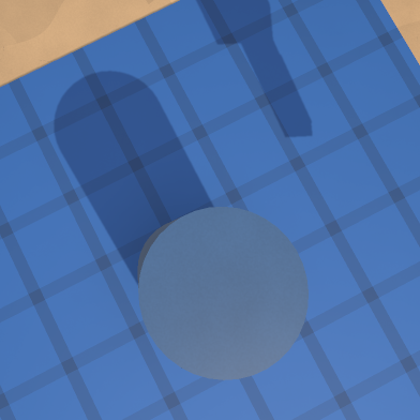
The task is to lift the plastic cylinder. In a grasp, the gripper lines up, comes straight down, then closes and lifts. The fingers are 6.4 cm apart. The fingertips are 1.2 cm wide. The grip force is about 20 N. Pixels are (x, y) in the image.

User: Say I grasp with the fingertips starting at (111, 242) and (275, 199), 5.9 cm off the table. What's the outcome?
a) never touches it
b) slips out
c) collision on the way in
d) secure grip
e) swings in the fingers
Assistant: b
